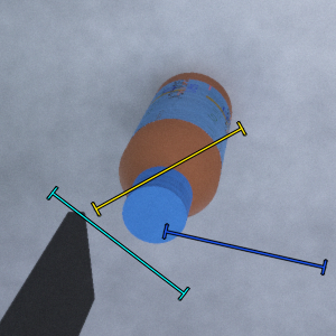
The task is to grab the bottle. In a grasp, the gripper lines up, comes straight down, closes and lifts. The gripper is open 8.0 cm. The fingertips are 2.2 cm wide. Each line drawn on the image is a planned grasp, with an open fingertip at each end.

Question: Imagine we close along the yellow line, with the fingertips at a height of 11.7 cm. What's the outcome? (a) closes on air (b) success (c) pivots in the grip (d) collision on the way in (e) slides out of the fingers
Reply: b
